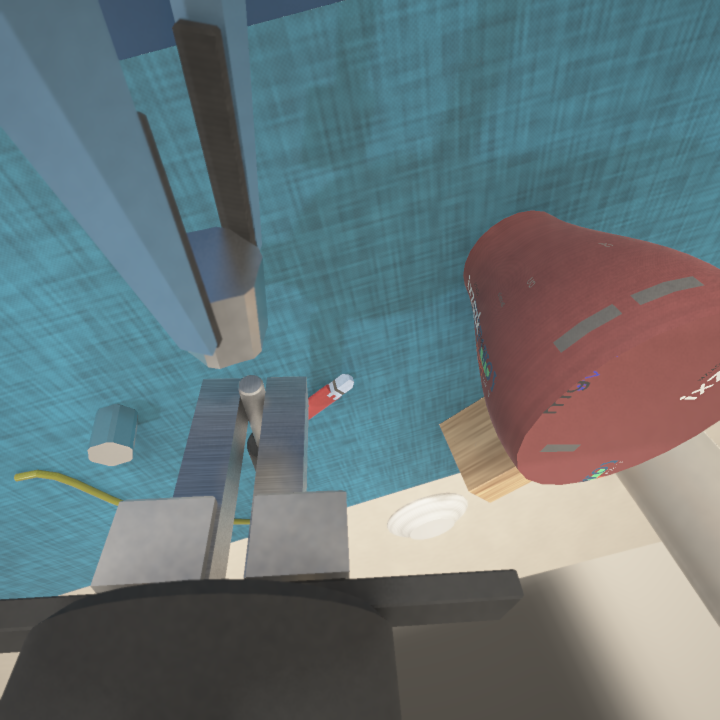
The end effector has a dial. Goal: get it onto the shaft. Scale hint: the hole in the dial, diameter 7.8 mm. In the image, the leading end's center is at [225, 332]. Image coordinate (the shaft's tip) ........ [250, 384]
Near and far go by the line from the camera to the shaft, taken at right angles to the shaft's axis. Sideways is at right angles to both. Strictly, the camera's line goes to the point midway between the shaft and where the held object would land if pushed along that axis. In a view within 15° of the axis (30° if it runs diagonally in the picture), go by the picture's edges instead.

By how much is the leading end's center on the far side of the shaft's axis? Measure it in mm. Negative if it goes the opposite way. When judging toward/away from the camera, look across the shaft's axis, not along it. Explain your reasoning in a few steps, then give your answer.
Leading end at [225, 332], shaft at [250, 384]
Gap along the axis ≈ 28.0 mm
Pushed straight on, it lands at [245, 396]
Its miss has a component of 10.4 px nearer to the camera
Scale that way ≈ 2.76 px/mm
Offset = 10.4 / 2.76 = 3.8 mm
Final answer: -3.8
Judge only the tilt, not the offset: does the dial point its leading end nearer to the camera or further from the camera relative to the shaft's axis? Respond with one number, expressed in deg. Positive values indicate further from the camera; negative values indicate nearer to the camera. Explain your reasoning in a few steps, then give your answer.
If it were straight, the dial would be seen about 44° from end-on
It's seen about 35° from end-on
Its tail end leans 44 - 35 = 9° nearer to the camera, so its leading end points further from the camera
Final answer: 9
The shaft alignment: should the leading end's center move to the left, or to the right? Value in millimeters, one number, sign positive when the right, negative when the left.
2.2
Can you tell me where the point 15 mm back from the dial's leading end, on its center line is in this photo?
[216, 291]
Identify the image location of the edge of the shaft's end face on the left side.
[239, 387]
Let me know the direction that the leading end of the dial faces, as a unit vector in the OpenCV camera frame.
[-0.14, 0.51, 0.85]
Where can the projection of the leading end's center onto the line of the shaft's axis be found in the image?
[231, 319]
